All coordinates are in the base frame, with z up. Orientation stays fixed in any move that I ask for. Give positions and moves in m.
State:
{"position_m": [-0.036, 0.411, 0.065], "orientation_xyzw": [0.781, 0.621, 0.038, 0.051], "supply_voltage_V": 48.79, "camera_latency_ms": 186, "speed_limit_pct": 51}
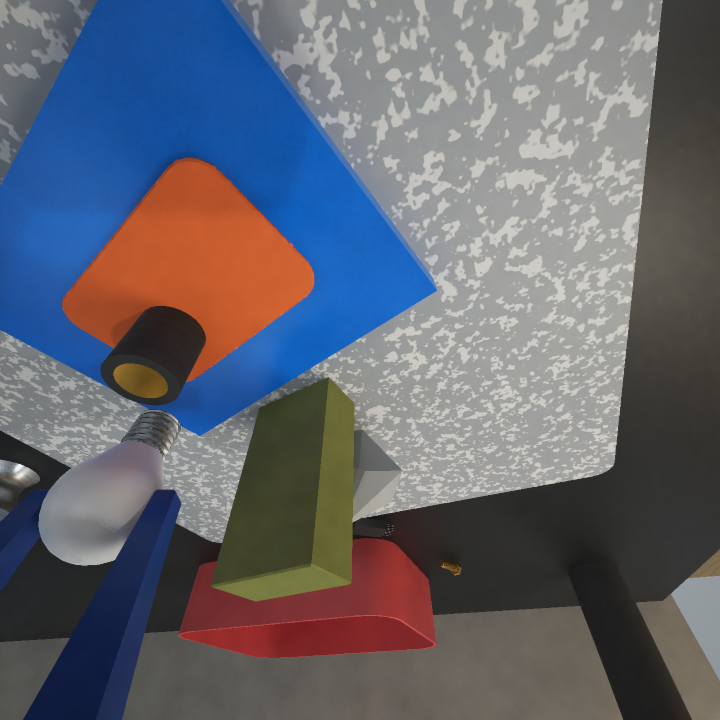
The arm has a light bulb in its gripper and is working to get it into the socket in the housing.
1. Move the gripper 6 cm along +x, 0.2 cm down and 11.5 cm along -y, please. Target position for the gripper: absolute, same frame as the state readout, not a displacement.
[0.024, 0.296, 0.063]
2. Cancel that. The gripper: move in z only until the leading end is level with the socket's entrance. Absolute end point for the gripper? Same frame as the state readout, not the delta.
[-0.036, 0.411, 0.063]
